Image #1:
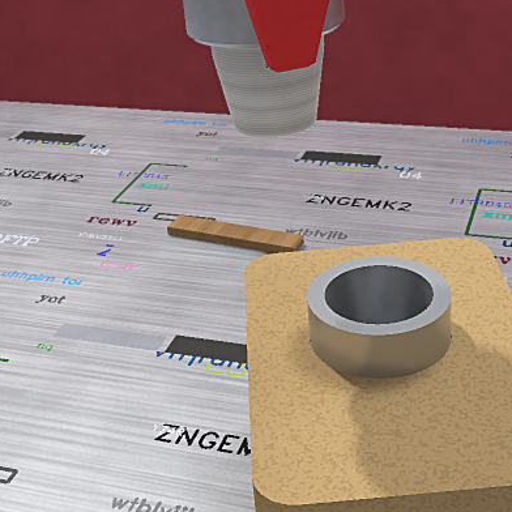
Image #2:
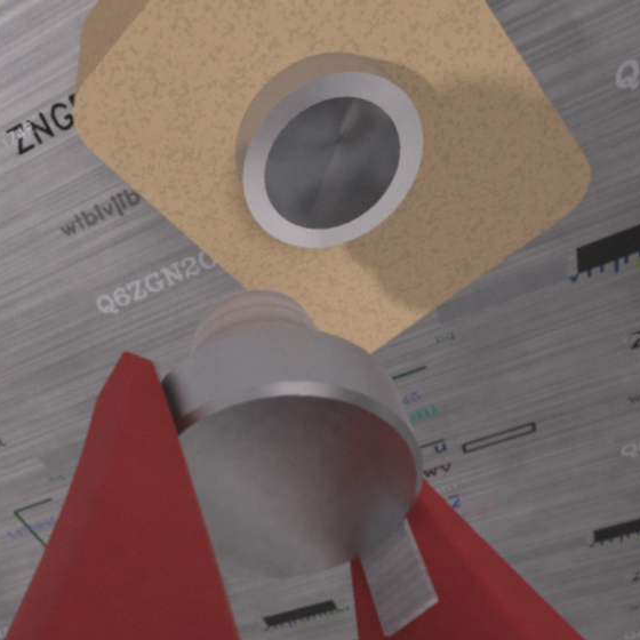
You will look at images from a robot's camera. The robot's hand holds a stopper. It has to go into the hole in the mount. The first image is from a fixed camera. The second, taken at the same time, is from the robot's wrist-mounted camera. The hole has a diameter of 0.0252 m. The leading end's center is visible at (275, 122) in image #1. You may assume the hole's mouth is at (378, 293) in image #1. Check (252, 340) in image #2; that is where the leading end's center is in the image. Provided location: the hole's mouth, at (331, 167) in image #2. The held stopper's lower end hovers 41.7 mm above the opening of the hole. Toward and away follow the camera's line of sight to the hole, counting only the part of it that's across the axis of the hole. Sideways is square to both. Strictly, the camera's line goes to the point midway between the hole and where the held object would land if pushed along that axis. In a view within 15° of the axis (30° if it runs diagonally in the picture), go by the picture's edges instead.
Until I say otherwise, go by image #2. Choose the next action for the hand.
Tilt the stopper's rear end 2° right and 3° to the far side, pivoting on its leading end. Shift the stopper 0.022 m right. Then guide it straight in.
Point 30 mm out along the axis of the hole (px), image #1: (374, 176)
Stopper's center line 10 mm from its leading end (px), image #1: (271, 79)
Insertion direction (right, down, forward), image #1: [0.07, 0.91, 0.41]
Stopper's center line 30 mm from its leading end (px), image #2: (274, 474)
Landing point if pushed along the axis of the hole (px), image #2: (222, 218)
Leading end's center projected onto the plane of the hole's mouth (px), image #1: (287, 283)
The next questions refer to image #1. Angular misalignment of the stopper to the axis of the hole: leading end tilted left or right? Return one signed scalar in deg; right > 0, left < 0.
+1
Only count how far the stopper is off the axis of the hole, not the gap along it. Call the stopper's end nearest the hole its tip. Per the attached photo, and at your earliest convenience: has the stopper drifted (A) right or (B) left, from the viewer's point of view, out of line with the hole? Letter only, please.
B
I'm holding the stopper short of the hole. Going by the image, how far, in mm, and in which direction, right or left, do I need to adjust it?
21 mm, right
